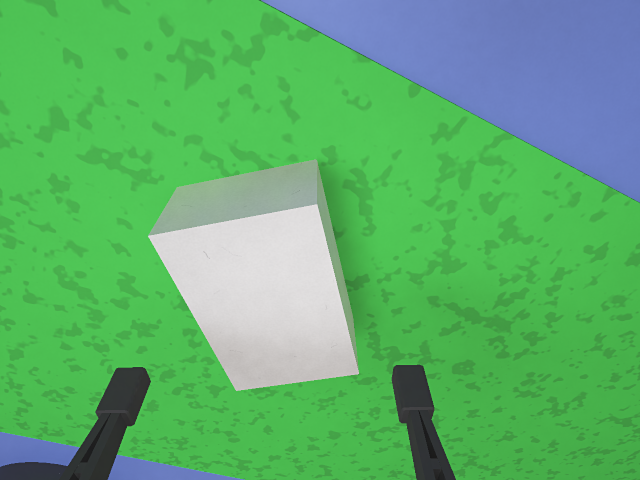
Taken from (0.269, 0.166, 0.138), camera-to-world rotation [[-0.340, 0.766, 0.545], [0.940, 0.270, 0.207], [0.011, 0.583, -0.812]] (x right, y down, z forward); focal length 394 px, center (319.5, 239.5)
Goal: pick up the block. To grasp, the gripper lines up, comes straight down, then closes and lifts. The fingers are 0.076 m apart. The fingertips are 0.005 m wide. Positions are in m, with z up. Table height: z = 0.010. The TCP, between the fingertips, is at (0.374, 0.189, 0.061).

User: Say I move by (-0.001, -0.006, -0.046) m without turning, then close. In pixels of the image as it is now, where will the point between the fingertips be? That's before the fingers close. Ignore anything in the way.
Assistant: (266, 270)

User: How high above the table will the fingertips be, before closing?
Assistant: 0.005 m

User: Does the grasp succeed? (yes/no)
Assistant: yes
